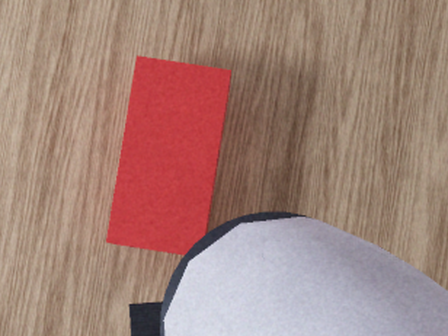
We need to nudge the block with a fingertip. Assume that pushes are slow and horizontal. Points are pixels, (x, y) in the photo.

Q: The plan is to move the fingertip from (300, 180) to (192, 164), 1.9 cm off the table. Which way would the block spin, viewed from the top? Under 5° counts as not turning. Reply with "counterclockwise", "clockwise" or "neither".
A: neither
